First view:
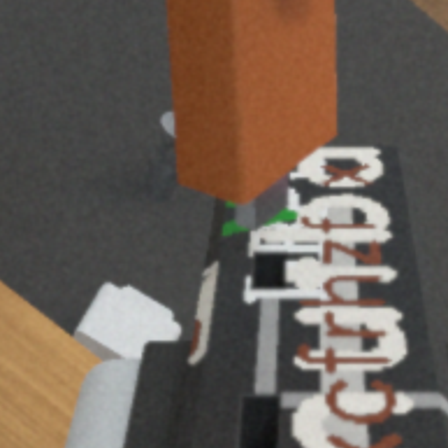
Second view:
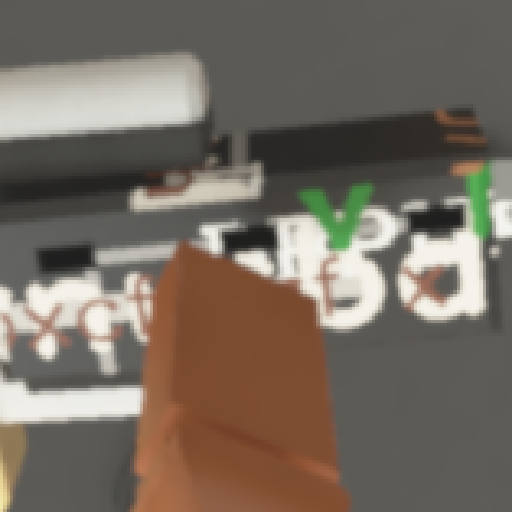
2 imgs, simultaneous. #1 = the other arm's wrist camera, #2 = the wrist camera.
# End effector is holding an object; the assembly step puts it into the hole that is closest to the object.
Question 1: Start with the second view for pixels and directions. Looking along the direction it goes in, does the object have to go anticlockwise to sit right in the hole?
Yes

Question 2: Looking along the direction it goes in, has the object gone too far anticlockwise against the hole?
No

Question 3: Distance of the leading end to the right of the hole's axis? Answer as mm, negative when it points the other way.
-2

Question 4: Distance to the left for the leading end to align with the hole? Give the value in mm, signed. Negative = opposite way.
-2

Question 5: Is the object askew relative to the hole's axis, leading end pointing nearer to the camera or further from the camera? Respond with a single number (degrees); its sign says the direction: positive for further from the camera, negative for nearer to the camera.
0.7

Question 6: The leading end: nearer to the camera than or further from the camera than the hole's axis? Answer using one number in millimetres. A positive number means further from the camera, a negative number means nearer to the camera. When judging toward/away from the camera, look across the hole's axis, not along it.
0

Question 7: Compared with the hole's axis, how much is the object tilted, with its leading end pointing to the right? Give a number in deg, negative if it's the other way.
-0.2

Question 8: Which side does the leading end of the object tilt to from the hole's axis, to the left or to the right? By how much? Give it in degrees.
left, 0.2 deg

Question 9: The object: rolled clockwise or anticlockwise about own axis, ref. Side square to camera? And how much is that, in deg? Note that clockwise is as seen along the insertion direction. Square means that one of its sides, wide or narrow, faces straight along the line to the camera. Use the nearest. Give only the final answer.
clockwise, 26.2 deg

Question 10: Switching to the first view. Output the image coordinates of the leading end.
[262, 215]

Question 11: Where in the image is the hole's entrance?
[269, 269]

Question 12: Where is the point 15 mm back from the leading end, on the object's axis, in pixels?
[257, 87]

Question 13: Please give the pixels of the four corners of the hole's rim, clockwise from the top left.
[255, 251], [285, 251], [283, 289], [251, 289]

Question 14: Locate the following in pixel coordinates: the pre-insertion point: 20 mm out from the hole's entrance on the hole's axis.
[264, 106]

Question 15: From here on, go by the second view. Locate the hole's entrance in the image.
[249, 239]

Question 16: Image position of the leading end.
[234, 269]

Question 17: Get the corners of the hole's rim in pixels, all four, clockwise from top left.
[219, 230], [276, 224], [279, 248], [223, 254]

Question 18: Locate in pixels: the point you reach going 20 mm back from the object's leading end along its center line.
[235, 359]

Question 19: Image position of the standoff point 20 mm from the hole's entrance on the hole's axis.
[251, 323]

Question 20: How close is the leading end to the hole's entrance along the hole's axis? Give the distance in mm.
8 mm

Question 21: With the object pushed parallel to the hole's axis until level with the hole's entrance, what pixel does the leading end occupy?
[234, 238]

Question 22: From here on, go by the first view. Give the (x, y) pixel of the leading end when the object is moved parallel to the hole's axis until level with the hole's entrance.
[264, 280]
